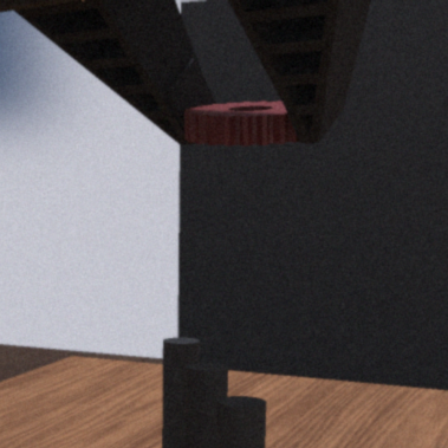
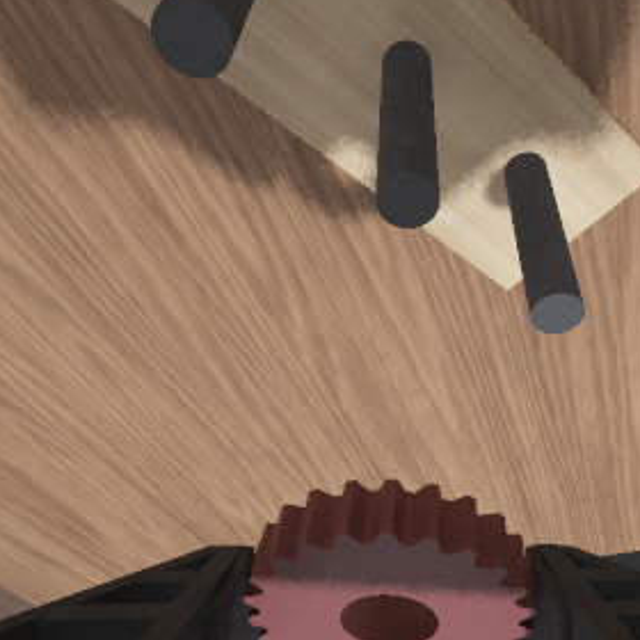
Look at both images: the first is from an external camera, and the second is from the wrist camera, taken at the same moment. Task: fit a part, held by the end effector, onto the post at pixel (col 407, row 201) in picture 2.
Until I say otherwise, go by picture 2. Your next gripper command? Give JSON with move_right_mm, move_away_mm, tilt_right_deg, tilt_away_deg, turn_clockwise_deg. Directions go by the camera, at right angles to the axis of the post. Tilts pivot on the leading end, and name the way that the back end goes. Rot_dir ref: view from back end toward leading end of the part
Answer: {"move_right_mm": 2.2, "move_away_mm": -16.4, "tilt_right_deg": 4, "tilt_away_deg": 8, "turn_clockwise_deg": 0}
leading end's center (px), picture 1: (250, 136)
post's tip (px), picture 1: (207, 366)
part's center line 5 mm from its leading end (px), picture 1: (250, 119)
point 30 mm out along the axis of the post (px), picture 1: (208, 265)
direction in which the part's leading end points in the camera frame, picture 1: [0.05, 0.95, 0.30]
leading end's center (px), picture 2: (394, 569)
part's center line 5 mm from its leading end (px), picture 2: (391, 600)
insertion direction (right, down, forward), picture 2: [-0.03, -0.75, 0.66]
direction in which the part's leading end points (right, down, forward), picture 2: [0.04, -0.65, 0.76]
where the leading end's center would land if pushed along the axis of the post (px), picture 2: (396, 269)
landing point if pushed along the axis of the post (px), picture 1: (246, 359)
